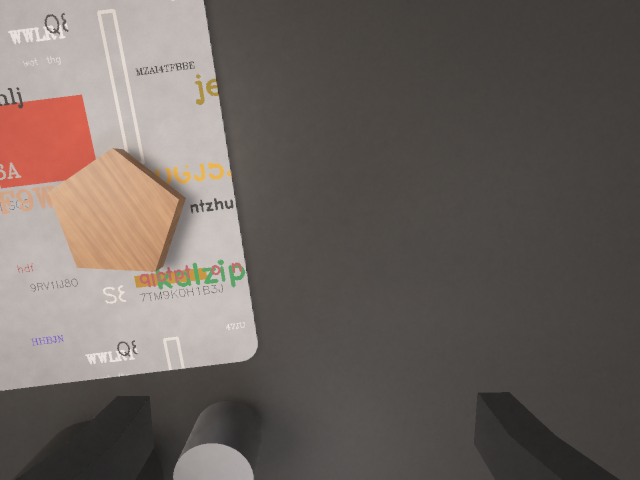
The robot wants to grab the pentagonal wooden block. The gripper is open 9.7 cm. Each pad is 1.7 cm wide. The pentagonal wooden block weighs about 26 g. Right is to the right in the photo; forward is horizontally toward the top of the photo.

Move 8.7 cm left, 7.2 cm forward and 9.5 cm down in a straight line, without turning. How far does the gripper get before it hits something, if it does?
All the way
